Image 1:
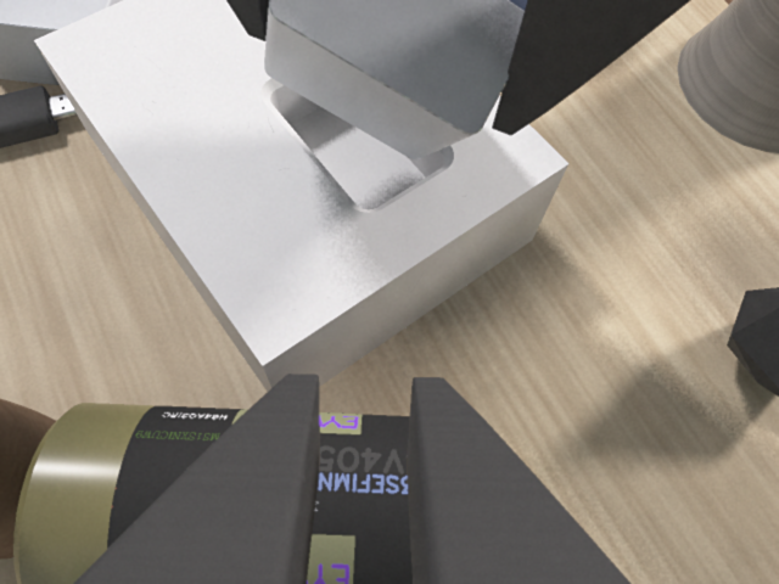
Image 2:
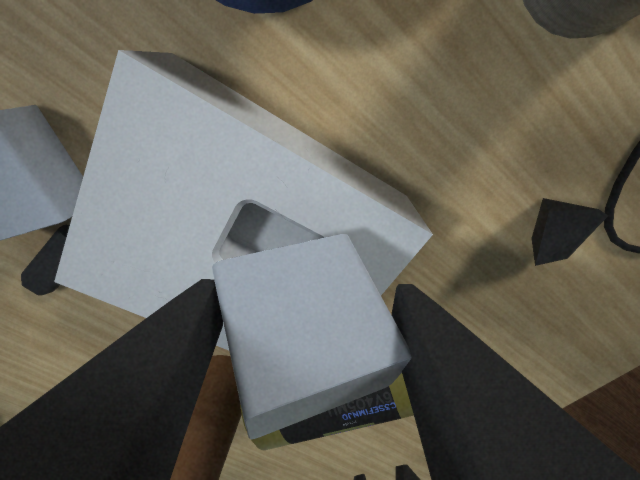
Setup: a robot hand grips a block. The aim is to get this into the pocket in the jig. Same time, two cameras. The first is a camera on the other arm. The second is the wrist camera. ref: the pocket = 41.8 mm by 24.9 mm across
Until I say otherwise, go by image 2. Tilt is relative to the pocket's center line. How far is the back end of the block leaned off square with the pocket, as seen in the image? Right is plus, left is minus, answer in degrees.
24°

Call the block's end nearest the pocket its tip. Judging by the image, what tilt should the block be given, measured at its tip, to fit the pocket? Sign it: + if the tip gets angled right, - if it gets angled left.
24°

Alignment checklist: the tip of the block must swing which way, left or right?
right

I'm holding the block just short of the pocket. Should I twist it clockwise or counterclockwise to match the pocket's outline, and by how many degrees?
Clockwise, 29 degrees.

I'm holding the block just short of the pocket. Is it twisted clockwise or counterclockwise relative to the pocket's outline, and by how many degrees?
Counterclockwise, 29 degrees.

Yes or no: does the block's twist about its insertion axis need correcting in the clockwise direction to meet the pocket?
Yes

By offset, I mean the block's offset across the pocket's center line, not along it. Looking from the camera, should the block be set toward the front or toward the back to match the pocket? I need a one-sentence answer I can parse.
It should be set toward the back.

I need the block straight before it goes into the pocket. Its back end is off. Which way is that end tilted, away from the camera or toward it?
Away from the camera.
